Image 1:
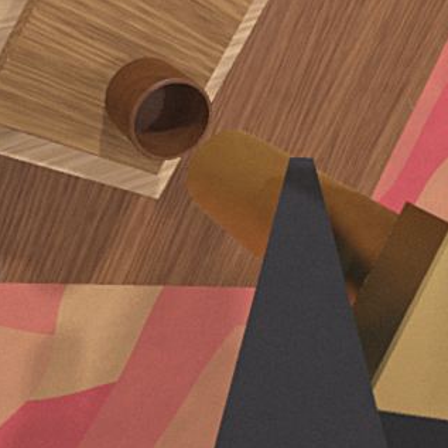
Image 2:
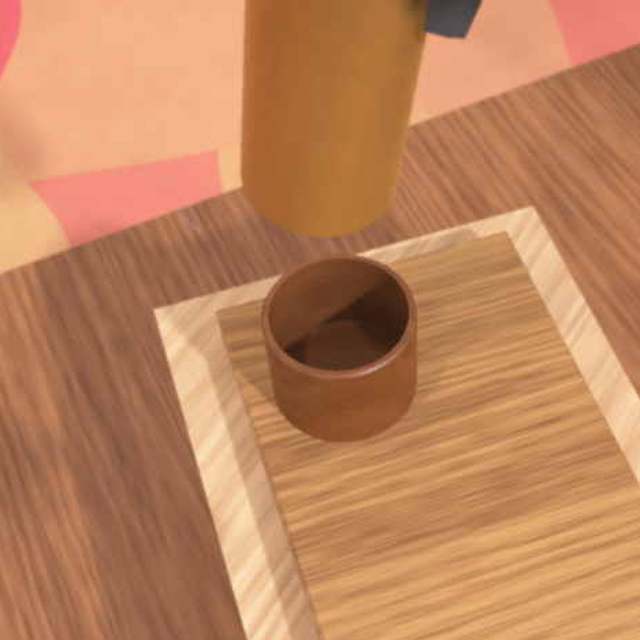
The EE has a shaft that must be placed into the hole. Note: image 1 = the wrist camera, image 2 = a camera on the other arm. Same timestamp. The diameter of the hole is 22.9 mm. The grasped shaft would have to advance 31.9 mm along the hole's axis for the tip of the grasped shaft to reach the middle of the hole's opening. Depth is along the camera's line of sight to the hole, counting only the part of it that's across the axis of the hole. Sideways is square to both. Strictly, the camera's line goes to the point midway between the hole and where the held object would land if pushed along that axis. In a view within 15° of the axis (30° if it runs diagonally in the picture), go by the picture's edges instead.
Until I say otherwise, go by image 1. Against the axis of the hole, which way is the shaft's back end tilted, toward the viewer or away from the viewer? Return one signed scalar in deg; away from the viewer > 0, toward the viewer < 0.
-8
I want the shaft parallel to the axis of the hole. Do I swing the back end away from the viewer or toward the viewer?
away
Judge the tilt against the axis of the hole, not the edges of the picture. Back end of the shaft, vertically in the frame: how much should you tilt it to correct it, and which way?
4°, down
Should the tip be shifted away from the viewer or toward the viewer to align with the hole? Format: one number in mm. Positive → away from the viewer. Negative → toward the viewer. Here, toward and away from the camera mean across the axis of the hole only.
-0.9
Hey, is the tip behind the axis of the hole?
yes
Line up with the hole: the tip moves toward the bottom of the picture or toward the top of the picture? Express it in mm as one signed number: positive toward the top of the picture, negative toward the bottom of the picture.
0.5
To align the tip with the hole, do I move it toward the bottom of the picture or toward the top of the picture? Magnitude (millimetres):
0.5 mm up
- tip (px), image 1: (229, 173)
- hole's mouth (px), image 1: (173, 120)
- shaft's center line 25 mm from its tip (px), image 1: (282, 210)
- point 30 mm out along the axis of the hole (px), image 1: (224, 166)
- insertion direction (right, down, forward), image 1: [-0.59, -0.40, 0.70]
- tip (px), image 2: (319, 173)
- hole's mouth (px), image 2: (338, 312)
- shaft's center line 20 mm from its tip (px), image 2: (330, 72)
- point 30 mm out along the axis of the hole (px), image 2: (326, 185)
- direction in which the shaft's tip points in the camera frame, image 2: [-0.14, 0.54, 0.83]
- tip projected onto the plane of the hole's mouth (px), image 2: (333, 310)
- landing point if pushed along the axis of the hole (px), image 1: (173, 124)
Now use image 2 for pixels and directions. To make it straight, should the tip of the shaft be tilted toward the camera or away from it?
The tip should be tilted 4° toward the camera.
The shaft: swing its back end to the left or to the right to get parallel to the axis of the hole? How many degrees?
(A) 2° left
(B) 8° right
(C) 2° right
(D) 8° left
D
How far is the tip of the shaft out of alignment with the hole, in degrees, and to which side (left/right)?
8 degrees, left
